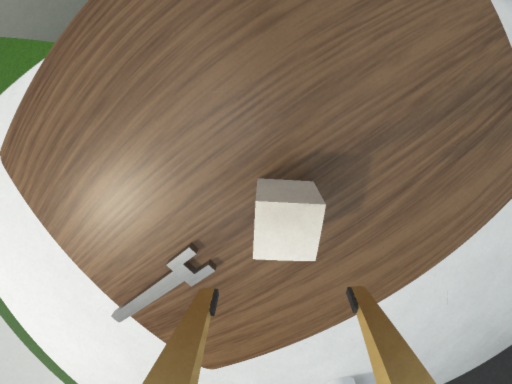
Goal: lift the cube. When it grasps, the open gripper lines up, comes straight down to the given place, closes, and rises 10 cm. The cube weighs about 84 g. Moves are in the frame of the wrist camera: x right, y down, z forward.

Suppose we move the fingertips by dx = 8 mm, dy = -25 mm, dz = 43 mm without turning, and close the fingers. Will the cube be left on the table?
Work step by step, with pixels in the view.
Open fingertips: (239, 230) and (337, 229)
Their height above the table: 49 mm
Way in: clear.
Between the pads: nothing. They close 4 mm short of it.
Answer: Yes

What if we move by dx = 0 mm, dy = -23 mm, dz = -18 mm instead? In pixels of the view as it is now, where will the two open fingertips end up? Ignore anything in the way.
(211, 256) and (364, 254)

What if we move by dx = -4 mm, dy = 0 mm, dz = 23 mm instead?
(218, 276) and (327, 276)
